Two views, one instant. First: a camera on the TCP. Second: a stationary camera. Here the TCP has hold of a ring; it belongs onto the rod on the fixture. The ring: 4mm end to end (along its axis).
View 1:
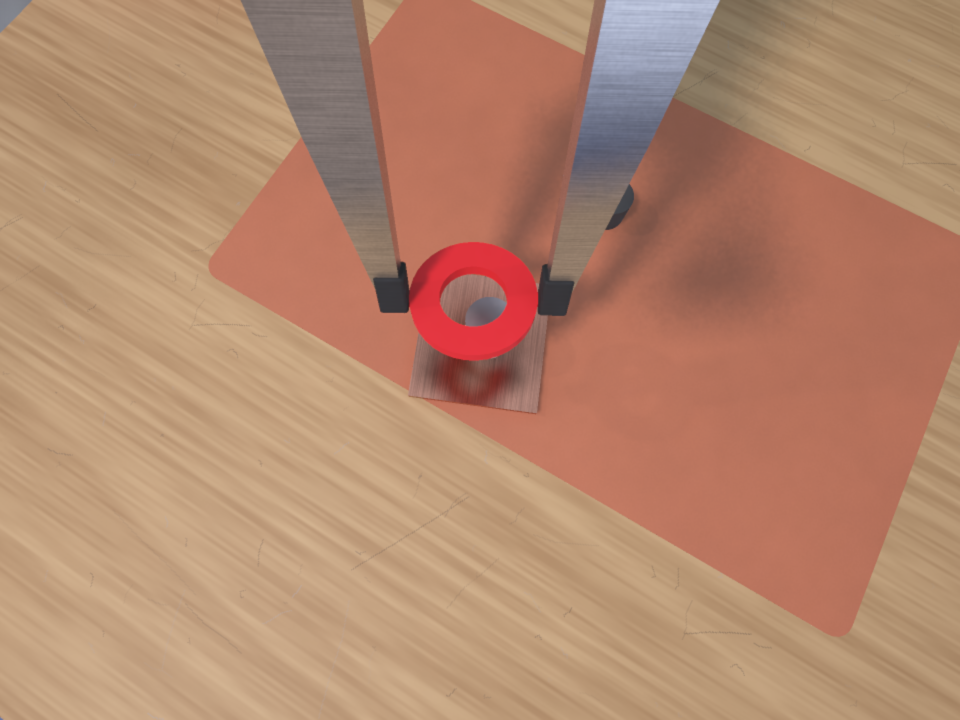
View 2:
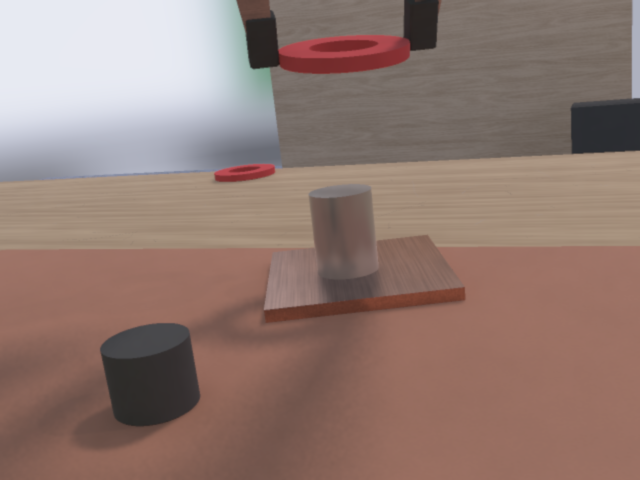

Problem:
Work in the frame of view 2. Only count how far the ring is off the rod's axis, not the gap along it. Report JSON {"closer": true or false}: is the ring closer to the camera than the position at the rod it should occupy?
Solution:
{"closer": false}

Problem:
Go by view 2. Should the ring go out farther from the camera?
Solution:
No
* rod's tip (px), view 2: (339, 190)
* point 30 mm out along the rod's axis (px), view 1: (493, 294)
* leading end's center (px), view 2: (344, 60)

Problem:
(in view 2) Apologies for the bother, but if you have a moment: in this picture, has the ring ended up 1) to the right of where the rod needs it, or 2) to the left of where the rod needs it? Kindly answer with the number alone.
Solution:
1

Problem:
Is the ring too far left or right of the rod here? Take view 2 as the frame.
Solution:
right
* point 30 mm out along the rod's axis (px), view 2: (329, 93)

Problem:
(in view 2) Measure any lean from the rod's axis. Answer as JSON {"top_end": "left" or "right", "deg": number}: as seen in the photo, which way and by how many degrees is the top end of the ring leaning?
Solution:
{"top_end": "right", "deg": 2}
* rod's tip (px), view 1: (489, 320)
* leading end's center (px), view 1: (473, 302)

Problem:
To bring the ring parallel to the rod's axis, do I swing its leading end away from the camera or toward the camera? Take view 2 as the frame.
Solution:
toward
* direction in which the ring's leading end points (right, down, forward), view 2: [0.08, 0.91, 0.41]
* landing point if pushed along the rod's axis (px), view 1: (472, 335)
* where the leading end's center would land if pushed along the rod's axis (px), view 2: (356, 184)

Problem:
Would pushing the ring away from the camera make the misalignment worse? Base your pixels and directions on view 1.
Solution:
No

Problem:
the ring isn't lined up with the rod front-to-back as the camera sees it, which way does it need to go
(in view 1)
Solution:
back, away from the camera
